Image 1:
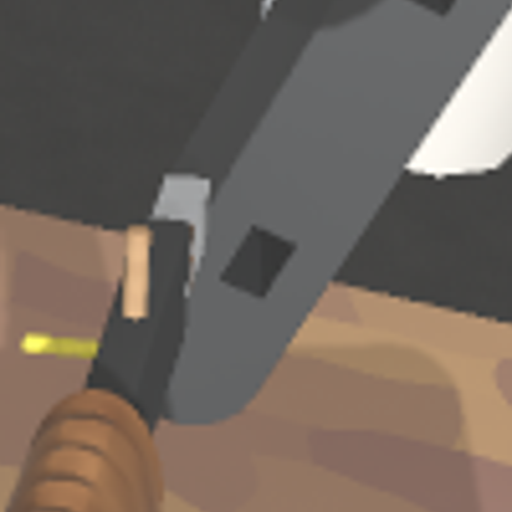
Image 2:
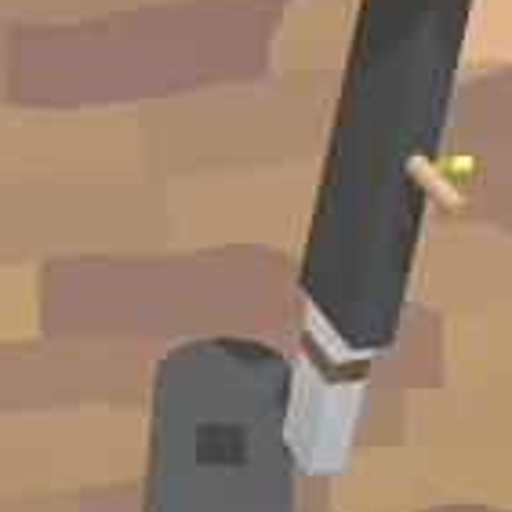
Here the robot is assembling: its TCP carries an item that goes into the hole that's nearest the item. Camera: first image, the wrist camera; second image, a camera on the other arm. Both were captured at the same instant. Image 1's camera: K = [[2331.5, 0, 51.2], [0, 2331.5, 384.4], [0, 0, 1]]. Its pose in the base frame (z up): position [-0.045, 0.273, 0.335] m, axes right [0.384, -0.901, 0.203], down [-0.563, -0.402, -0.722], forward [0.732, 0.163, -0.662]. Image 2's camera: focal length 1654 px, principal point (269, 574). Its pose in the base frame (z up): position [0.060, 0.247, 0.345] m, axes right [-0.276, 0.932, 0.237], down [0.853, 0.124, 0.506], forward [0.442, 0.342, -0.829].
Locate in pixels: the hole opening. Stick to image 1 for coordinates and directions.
(257, 262)
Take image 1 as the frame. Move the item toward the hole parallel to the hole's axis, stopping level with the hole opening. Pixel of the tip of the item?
(186, 201)
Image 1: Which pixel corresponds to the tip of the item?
(186, 205)
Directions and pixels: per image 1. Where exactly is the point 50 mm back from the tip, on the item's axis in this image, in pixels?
(92, 493)
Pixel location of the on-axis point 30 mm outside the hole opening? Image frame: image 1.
(266, 460)
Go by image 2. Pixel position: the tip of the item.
(312, 453)
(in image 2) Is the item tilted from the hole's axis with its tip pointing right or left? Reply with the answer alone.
Left
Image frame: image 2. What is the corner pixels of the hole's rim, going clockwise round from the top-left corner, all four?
(198, 425), (245, 425), (244, 464), (195, 464)
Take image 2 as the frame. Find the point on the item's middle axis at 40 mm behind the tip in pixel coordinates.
(406, 38)
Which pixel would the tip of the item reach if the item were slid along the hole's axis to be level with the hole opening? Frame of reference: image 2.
(312, 460)
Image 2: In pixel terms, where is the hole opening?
(220, 444)
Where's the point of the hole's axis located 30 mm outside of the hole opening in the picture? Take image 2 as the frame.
(214, 142)
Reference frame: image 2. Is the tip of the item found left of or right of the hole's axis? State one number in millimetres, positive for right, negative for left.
+8.4
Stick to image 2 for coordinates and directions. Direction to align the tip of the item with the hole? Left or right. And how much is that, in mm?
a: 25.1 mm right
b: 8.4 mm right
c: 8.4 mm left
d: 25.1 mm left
c
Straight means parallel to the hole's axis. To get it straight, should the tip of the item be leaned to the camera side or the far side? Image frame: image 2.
Lean it 2.0° to the camera side.
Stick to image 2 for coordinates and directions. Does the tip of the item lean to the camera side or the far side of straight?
It leans to the far side, by 2.0°.
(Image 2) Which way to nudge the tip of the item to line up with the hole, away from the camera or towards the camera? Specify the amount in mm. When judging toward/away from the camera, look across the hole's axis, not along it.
Away, 2.6 mm
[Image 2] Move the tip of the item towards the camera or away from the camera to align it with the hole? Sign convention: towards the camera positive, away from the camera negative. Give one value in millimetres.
-2.6
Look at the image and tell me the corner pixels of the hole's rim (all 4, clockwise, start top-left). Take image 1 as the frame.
(253, 224), (297, 245), (262, 299), (218, 279)
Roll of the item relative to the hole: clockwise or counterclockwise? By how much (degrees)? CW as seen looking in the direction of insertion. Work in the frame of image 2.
Counterclockwise, 25.1 degrees
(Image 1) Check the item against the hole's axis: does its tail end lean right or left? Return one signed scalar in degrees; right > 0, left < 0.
-7.1
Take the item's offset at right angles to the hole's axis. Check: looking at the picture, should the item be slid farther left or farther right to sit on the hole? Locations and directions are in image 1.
Farther right
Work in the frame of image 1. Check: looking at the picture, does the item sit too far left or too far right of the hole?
Too far left
